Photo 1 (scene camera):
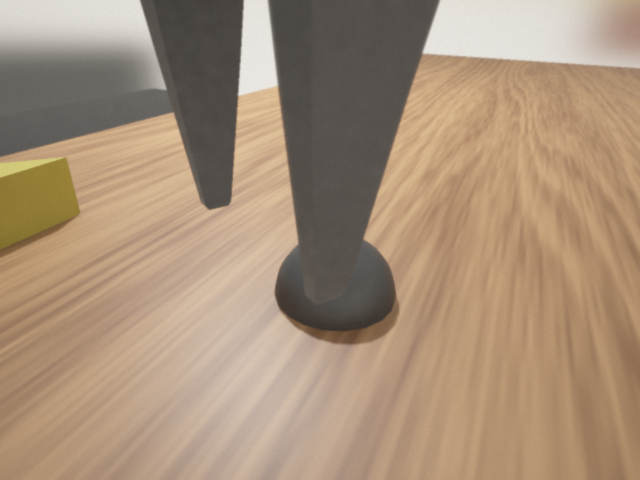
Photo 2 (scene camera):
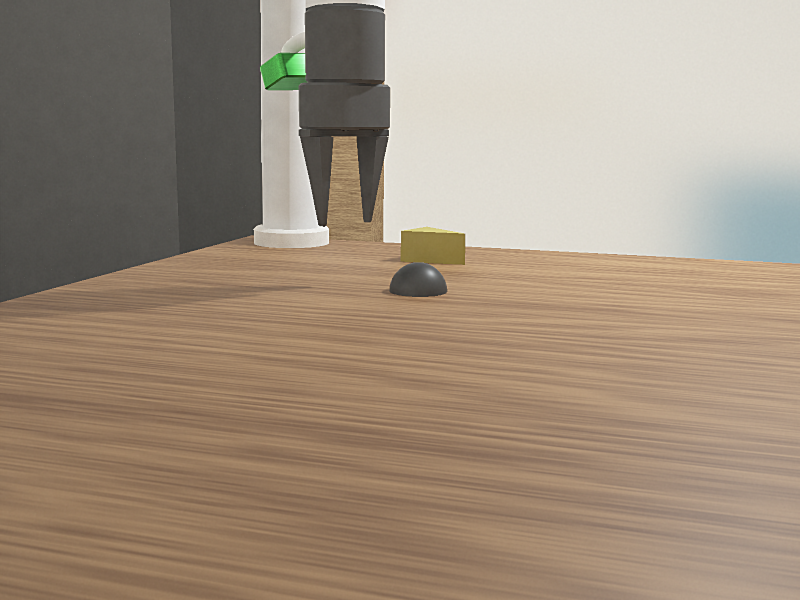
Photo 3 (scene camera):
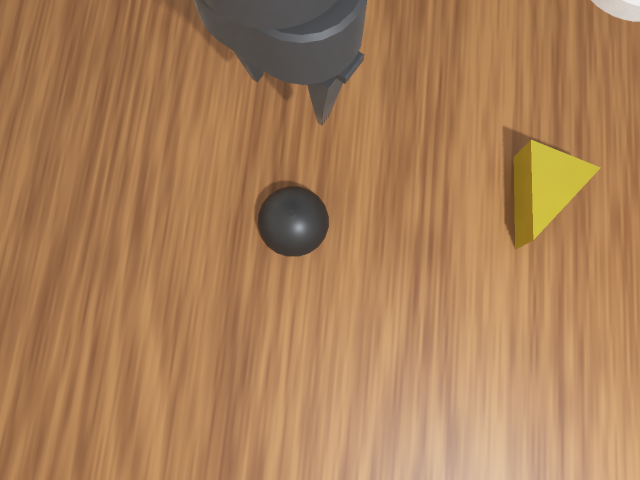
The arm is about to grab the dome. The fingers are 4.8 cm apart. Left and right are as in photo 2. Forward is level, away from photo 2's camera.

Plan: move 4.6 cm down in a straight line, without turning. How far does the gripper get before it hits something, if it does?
All the way
